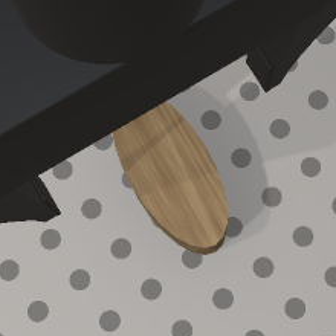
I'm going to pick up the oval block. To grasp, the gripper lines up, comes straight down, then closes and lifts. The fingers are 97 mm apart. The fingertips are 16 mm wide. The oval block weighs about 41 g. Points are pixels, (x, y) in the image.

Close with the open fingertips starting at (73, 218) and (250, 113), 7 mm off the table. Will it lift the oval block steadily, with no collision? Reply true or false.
true
